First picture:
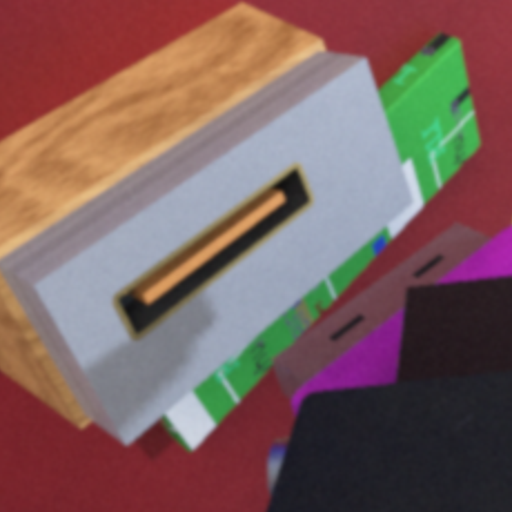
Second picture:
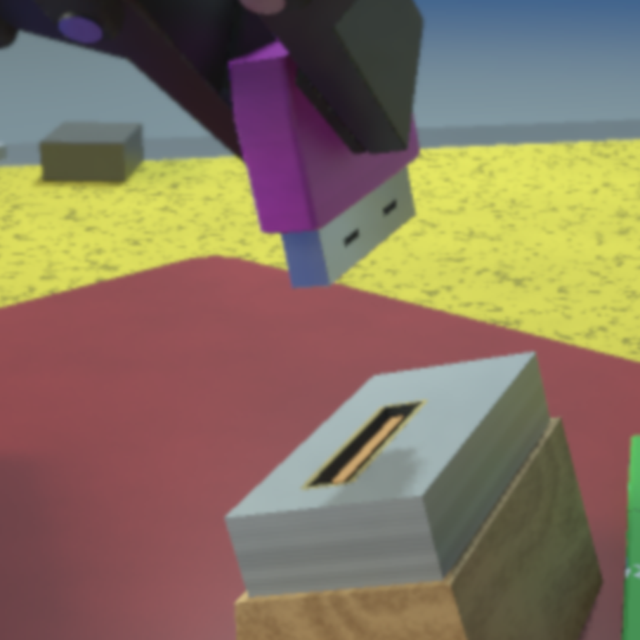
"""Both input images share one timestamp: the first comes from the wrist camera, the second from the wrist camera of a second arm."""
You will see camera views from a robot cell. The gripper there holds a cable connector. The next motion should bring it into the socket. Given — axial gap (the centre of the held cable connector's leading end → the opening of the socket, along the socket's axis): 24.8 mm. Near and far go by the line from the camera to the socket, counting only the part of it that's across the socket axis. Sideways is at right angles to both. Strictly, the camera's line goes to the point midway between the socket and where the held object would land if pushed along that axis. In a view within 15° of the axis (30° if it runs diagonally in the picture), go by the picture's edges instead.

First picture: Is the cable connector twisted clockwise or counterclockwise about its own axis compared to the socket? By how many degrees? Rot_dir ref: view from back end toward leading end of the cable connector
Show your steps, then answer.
Across its leading end, its midline runs from [275, 375] to [458, 238]
Matched to the socket, that would run from [277, 381] to [457, 233]
So it's rolled about 3° clockwise
=> 3° clockwise
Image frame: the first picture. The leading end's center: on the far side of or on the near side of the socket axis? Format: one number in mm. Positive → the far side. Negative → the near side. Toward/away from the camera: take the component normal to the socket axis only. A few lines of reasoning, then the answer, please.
The first picture: leading end at [373, 302], socket at [221, 246]
The second picture: leading end at [358, 250], socket at [367, 442]
Let g be the gap along the axis, d the offset away from the first picture's camera, and s the offset downward in the first picture
s ≈ -0.7 mm
In the first picture it looks 19.3 mm out along the axis: 0.61 g + 0.79 d = 19.3
In the second picture it looks 24.3 mm out along the axis: 0.96 g + 0.06 d - 0.28 s = 24.3
Solving: g = 24.8 mm, d = 5.3 mm
=> 5.3
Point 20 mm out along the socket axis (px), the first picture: [316, 285]
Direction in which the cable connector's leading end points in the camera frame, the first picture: [-0.69, -0.24, 0.68]
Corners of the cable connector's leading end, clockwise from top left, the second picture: [292, 289], [382, 219], [416, 215], [330, 286]
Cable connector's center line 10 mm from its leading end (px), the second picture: [342, 174]
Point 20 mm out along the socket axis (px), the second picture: [330, 298]
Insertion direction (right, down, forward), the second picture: [0.24, 0.91, 0.33]
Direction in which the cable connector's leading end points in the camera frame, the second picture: [0.19, 0.89, 0.41]
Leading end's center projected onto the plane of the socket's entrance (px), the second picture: [403, 429]
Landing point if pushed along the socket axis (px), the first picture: [252, 253]
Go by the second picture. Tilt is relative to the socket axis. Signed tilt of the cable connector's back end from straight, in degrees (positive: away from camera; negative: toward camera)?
-5°
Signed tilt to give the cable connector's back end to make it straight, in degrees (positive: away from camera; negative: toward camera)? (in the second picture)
+5°
